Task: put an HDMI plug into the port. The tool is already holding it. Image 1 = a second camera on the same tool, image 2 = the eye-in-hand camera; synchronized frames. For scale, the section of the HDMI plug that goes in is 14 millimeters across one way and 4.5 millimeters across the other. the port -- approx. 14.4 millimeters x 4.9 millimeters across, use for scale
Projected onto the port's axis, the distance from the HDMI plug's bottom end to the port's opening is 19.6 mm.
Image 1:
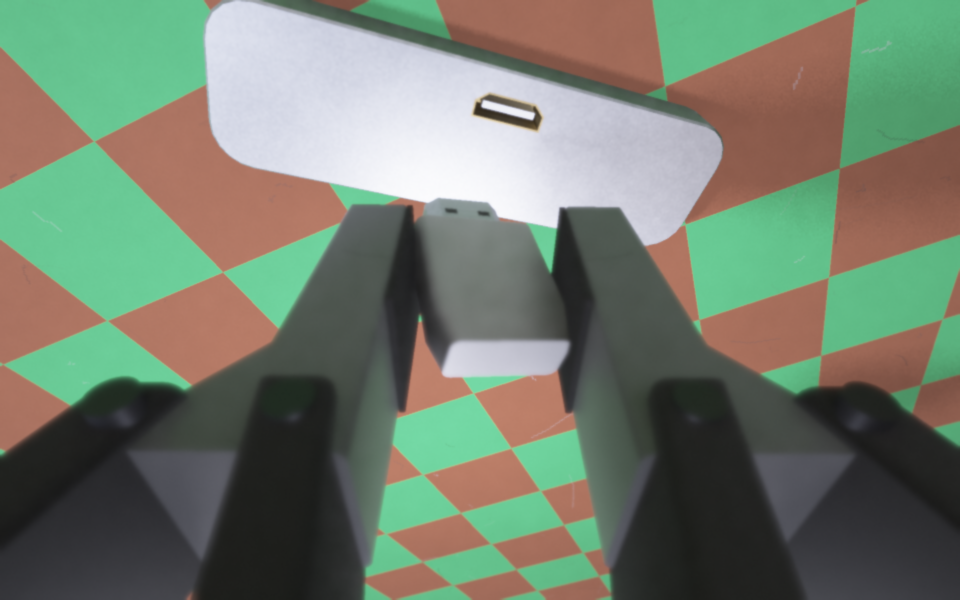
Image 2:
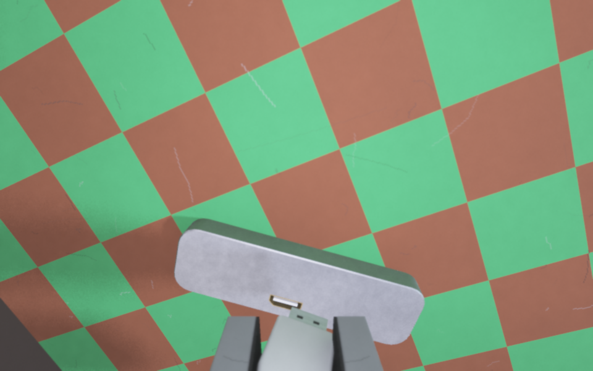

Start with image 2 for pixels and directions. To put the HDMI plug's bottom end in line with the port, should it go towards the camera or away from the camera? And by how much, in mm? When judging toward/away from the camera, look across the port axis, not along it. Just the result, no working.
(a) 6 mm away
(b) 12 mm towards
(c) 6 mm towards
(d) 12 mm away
d
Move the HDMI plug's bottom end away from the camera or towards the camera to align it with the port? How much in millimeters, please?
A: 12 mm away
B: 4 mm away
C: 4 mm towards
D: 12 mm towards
A
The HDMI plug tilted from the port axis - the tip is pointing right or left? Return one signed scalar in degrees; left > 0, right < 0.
-8
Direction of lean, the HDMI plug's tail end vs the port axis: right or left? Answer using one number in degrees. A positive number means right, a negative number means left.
-8
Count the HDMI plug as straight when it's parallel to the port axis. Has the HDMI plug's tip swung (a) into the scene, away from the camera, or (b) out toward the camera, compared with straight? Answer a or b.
a
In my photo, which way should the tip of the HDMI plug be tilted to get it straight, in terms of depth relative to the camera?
Toward the camera
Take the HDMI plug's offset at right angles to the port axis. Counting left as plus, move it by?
10 mm
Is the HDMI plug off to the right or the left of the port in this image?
The right
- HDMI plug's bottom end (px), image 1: (460, 208)
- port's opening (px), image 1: (509, 111)
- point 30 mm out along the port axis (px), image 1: (533, 179)
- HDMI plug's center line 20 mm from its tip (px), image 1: (483, 281)
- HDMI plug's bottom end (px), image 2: (308, 317)
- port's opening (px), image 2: (285, 303)
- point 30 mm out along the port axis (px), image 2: (275, 362)
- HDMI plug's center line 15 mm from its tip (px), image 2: (300, 346)
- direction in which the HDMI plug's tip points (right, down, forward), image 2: [0.21, -0.23, 0.95]
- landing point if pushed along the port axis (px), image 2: (310, 284)
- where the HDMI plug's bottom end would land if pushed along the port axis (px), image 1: (455, 162)
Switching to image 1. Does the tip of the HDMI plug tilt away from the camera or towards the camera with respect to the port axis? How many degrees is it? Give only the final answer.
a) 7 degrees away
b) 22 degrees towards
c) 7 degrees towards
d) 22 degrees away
c
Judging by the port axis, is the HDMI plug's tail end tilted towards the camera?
no
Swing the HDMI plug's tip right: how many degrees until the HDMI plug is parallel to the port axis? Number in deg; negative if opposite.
6
